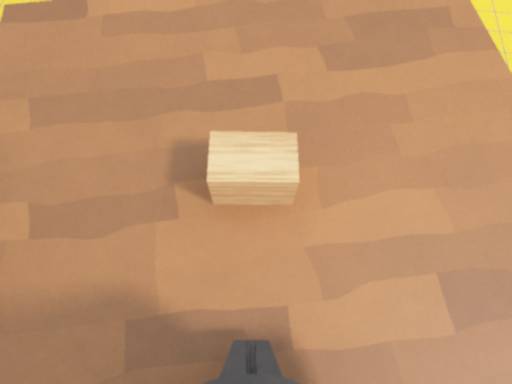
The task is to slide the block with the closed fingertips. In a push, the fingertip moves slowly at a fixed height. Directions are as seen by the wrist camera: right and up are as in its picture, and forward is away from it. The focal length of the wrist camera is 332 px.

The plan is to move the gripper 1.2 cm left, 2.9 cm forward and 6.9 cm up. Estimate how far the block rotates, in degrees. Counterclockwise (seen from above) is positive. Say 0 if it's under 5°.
-14
